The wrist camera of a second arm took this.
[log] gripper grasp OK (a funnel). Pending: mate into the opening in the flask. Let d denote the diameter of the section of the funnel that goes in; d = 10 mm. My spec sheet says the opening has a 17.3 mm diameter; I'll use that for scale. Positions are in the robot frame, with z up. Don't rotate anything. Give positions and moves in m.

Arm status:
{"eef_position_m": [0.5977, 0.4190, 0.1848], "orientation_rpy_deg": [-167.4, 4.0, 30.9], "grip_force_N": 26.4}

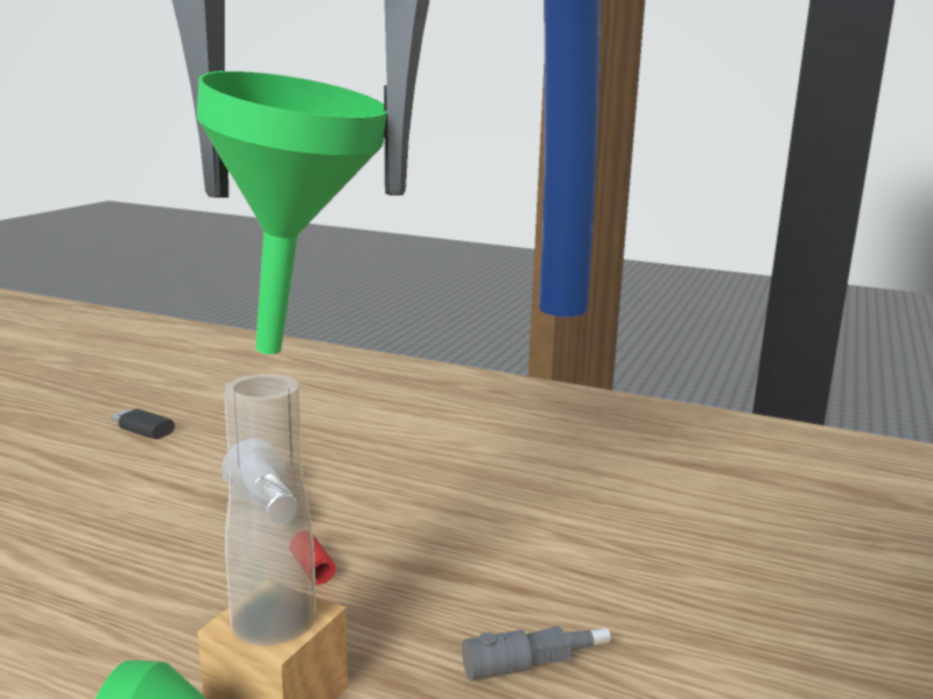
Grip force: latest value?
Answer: 26.4 N
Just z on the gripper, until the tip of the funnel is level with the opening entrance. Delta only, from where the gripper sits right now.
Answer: [0.0000, 0.0000, -0.0126]
